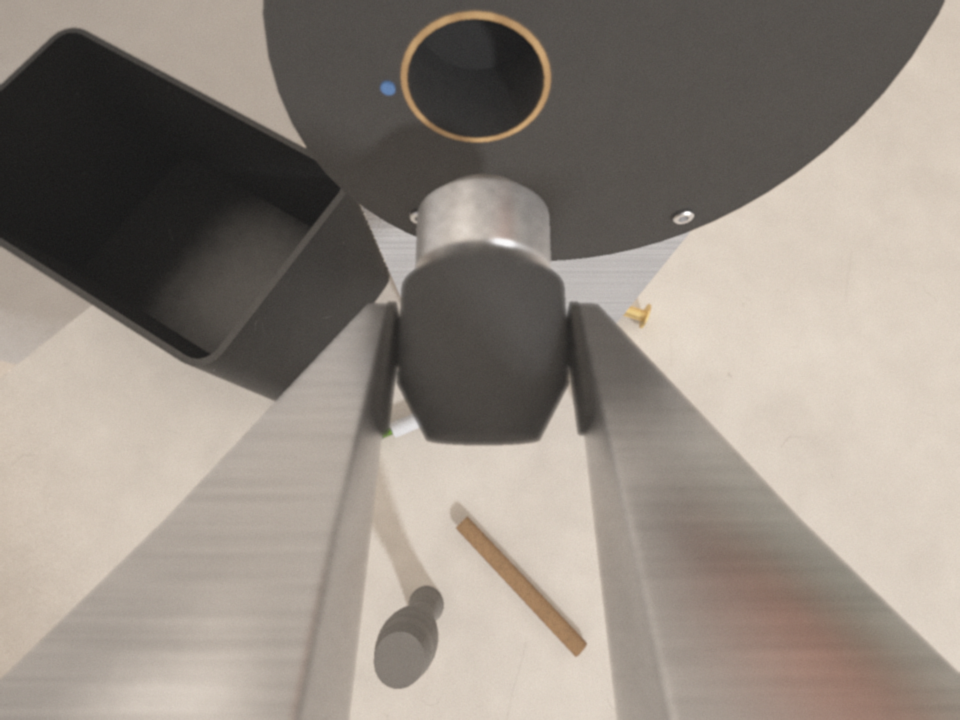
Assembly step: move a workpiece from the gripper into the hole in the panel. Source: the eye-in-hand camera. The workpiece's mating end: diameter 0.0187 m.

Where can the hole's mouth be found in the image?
(475, 86)
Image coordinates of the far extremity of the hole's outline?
(476, 138)
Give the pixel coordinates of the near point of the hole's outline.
(475, 18)
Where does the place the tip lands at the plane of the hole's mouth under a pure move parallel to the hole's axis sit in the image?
(483, 116)
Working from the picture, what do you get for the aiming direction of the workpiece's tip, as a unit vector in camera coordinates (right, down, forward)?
[0.00, -0.97, 0.25]
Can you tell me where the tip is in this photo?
(483, 204)
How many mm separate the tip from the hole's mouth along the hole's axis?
15 mm
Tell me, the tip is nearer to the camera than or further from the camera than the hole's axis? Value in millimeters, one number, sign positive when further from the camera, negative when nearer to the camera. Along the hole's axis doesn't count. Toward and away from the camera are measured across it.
5
